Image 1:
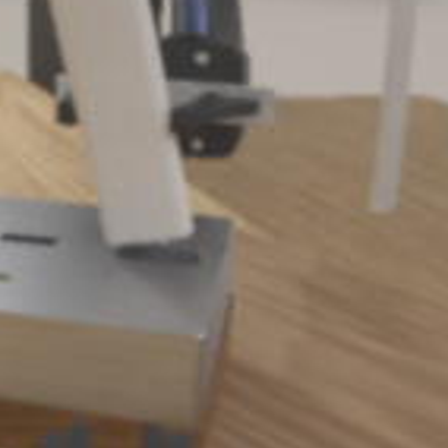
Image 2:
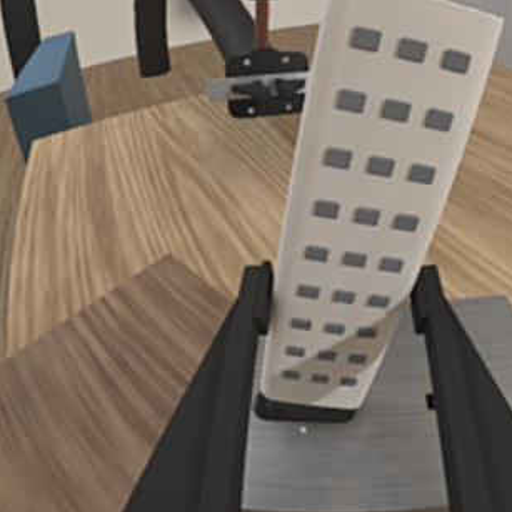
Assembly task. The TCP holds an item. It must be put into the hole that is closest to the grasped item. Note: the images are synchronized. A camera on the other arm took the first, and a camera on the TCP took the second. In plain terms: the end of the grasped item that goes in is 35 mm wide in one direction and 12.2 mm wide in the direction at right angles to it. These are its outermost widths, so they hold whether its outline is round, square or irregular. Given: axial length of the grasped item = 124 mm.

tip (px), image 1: (149, 234)
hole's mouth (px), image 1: (157, 253)
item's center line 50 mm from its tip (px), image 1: (123, 115)
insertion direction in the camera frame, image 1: [-0.01, 0.90, 0.44]
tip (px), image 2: (312, 390)
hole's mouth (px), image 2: (304, 405)
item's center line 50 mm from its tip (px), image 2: (341, 288)
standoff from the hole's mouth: 0.009 m
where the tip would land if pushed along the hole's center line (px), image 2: (313, 403)
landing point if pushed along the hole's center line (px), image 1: (149, 253)

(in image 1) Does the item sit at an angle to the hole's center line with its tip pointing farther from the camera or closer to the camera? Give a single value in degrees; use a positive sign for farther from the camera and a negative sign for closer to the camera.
-2

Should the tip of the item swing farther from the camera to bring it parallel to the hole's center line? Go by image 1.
yes

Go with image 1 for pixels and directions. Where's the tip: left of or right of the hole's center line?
left

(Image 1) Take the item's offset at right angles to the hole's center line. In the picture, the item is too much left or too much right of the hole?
Too much left

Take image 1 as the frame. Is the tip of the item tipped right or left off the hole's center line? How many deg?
right, 12 degrees

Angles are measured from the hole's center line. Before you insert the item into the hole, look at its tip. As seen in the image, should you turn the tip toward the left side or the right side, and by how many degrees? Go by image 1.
The left side, 12 degrees

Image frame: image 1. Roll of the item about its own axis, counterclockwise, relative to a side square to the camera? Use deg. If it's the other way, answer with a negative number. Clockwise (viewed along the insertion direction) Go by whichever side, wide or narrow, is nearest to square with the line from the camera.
-16

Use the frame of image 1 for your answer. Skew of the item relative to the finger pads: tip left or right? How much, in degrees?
right, 12 degrees

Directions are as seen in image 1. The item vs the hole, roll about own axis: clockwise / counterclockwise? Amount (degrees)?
counterclockwise, 1 degree

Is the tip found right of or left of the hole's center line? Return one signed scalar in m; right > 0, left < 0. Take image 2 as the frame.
+0.003

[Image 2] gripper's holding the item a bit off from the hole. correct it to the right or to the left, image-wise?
to the left
